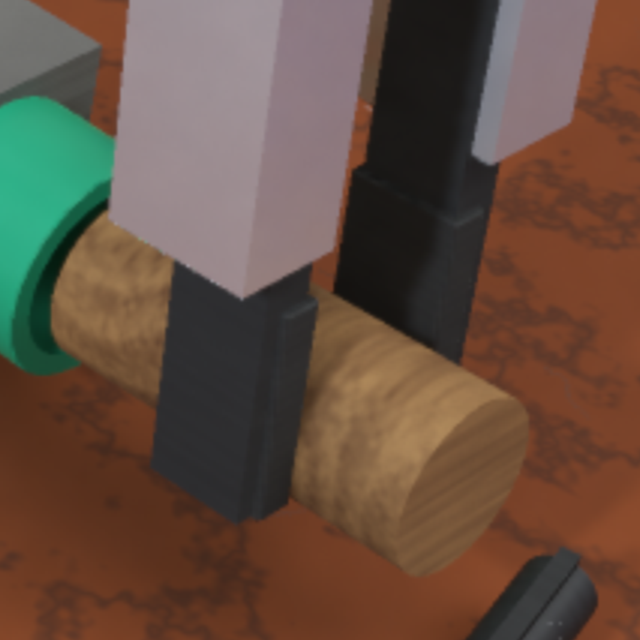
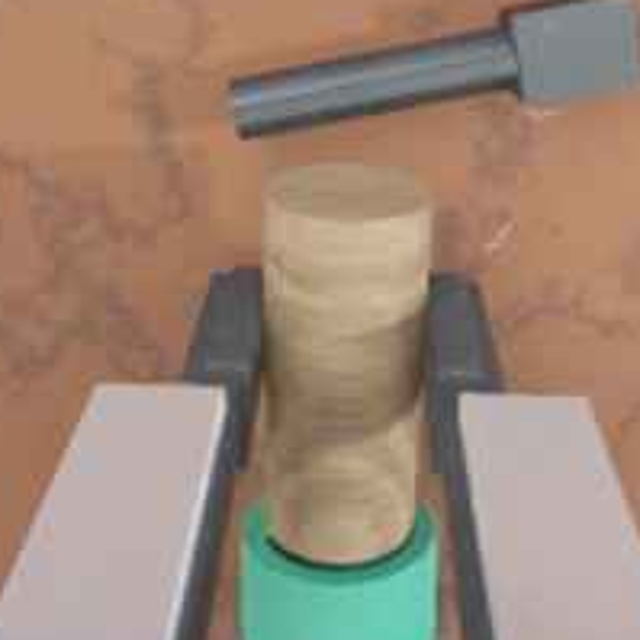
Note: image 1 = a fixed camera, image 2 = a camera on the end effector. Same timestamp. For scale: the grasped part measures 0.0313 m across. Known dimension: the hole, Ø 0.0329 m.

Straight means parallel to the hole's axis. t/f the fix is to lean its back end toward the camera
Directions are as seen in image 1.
false

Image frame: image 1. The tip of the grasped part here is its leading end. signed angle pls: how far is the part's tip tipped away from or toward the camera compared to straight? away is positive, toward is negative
+4°

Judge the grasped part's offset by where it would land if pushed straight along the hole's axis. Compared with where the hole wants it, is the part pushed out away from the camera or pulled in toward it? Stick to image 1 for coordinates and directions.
Pulled in

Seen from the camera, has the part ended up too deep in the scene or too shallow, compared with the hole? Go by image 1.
Too shallow

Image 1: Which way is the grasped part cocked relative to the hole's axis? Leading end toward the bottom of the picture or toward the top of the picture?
down
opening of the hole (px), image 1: x=96, y=273
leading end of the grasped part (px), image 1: x=116, y=276
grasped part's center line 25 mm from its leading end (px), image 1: x=226, y=343
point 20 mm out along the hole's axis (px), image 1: x=183, y=332
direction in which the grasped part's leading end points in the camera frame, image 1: [-0.63, -0.44, 0.64]
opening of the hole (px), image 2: x=338, y=524
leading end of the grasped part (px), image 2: x=338, y=512
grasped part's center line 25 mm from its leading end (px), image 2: x=342, y=412
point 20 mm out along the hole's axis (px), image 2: x=338, y=442
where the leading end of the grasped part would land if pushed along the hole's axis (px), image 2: x=338, y=530
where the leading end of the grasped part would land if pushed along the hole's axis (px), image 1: x=98, y=263
